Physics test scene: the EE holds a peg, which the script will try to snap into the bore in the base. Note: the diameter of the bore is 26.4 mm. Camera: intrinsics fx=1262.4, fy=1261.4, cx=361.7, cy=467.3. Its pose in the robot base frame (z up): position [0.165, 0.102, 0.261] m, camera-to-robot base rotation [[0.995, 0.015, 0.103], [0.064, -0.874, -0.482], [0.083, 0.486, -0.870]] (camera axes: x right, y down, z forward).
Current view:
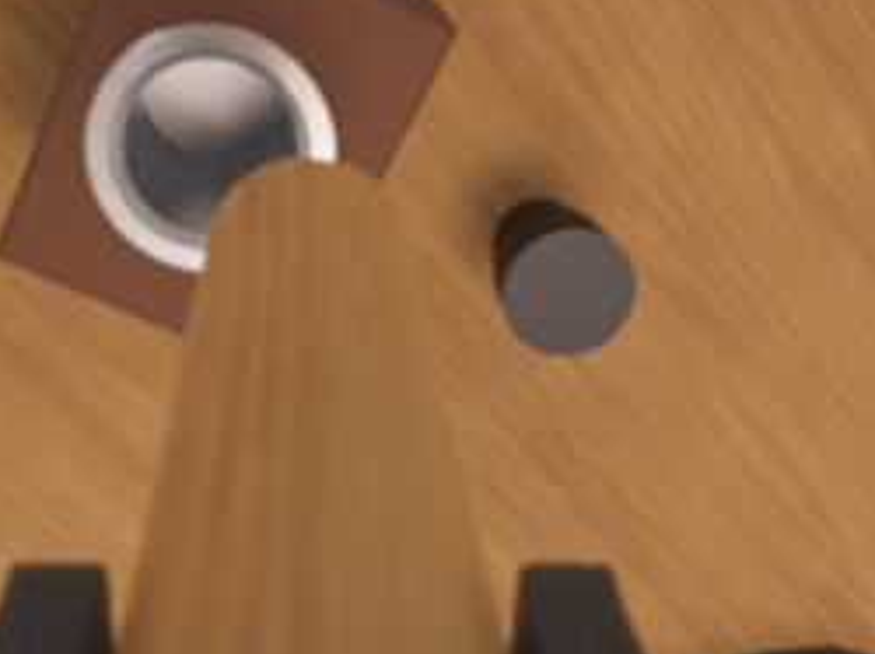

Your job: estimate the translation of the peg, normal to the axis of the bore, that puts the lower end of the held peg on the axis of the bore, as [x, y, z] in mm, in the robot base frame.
[-12.6, 0.5, 0.0]
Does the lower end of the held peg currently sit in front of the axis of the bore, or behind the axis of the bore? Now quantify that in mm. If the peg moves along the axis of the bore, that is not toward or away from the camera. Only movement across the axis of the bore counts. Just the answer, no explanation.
behind, 1.2 mm
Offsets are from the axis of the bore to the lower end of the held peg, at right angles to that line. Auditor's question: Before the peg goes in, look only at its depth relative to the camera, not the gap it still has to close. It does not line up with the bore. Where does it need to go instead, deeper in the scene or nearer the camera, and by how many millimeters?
Nearer the camera, 1.2 mm
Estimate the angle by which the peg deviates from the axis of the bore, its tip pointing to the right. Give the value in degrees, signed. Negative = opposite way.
2
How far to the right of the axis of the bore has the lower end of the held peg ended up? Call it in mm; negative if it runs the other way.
12.6
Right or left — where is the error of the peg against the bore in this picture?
Right
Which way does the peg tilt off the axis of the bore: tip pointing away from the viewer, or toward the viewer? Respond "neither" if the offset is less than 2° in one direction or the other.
neither
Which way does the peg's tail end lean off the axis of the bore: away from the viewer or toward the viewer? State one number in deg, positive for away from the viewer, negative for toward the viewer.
-1
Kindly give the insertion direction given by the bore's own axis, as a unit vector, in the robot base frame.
[0.00, 0.00, -1.00]
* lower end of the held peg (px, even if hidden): (308, 252)
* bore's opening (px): (210, 154)
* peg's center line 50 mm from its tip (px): (309, 434)
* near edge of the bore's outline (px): (206, 63)
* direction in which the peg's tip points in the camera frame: [-0.04, -0.47, 0.88]
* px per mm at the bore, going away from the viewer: 6.7
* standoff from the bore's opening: 40.1 mm
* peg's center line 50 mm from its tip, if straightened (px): (334, 446)
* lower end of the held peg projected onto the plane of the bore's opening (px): (295, 161)
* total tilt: 3°
